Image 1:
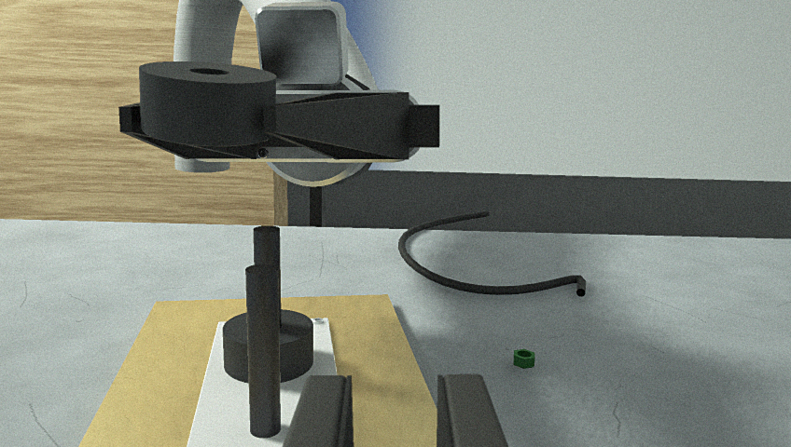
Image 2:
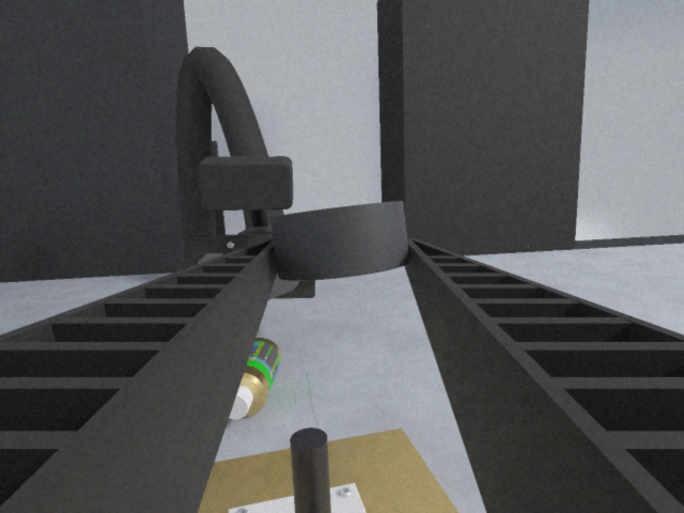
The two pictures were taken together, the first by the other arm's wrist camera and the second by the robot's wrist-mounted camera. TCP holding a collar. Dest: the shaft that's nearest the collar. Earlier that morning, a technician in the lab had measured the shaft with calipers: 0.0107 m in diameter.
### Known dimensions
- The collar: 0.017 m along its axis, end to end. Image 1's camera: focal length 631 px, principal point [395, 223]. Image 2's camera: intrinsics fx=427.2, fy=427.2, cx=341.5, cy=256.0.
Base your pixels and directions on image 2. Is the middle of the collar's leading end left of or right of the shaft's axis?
Right
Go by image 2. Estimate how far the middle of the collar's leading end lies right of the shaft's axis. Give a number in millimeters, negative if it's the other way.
12.5
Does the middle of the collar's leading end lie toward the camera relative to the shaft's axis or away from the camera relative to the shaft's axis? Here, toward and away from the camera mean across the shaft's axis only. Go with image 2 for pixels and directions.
Away
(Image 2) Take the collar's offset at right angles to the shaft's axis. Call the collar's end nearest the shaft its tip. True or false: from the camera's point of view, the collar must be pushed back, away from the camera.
False
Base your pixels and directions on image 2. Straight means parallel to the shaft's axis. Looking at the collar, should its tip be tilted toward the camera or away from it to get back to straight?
away
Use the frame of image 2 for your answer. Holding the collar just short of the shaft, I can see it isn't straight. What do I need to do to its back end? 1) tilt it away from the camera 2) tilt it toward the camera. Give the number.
2
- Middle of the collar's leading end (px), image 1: [209, 130]
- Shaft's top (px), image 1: [262, 268]
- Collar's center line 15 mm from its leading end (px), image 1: [209, 79]
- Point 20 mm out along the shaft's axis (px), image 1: [260, 210]
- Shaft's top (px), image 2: [308, 438]
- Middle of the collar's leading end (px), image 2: [343, 269]
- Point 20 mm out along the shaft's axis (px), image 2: [304, 372]
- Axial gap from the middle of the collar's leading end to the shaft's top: 46.5 mm
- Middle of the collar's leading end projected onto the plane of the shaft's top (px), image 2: [349, 416]
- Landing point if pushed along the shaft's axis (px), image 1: [215, 277]
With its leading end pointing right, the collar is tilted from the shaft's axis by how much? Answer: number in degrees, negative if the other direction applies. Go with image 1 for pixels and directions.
-3
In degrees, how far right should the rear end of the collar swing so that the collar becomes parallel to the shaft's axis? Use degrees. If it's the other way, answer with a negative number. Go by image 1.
-3
